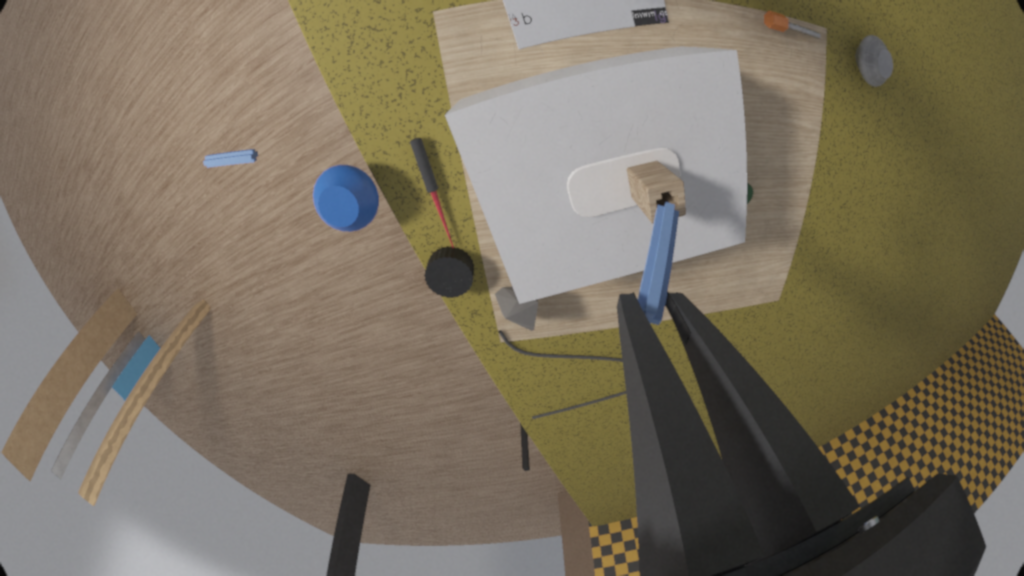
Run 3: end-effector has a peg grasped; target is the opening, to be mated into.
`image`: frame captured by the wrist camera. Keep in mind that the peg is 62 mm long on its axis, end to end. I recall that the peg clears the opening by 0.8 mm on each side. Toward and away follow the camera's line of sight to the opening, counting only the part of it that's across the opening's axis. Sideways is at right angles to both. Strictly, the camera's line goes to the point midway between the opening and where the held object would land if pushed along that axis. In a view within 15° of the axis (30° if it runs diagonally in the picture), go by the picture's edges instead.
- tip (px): [667, 210]
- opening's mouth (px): [667, 202]
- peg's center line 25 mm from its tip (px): [661, 248]
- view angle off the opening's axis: 33 degrees
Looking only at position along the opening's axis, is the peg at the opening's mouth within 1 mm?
no
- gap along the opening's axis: 7.1 mm
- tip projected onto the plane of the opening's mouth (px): [662, 204]
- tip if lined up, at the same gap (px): [673, 208]
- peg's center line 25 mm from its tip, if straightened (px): [689, 235]
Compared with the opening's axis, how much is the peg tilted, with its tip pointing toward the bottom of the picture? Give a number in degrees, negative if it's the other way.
-32
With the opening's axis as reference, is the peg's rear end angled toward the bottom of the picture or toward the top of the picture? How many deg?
32 degrees down
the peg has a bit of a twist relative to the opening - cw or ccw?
cw
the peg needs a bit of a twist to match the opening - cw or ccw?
ccw
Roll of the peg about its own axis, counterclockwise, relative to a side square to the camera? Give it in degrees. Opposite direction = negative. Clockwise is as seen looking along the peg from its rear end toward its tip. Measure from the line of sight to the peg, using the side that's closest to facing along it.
-8
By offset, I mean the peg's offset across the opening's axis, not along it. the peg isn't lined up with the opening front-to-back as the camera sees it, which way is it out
forward, toward the camera
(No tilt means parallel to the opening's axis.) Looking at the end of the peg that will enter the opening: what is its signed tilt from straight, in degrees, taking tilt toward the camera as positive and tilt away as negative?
-6°
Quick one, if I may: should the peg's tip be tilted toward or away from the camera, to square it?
Toward
